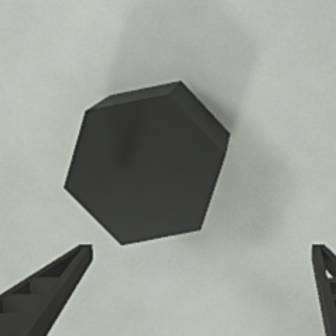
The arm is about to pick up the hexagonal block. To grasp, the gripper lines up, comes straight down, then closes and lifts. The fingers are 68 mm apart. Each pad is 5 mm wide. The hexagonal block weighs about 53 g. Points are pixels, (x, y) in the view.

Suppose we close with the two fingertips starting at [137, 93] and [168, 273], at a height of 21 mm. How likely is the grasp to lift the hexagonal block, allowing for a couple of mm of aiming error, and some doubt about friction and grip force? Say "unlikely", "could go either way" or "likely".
could go either way
